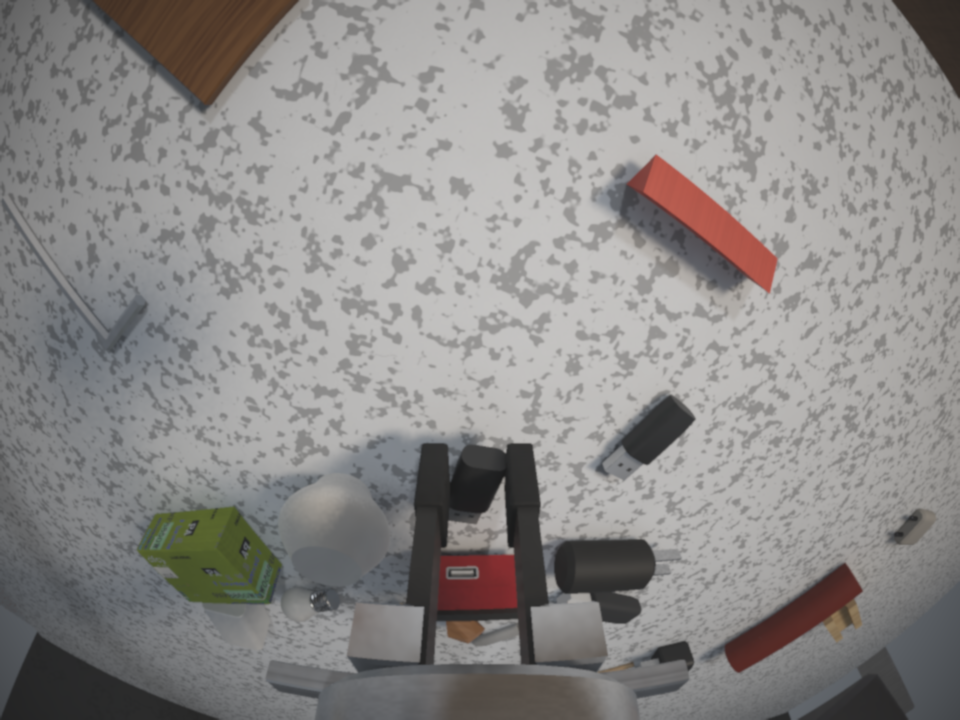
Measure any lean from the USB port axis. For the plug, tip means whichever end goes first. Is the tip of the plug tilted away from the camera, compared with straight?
Yes
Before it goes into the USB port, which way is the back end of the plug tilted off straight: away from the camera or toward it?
The back end is tilted 10° toward the camera.
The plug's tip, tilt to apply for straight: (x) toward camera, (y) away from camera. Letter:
x
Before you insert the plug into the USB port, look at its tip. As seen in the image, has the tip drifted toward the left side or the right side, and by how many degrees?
The left side, 11 degrees
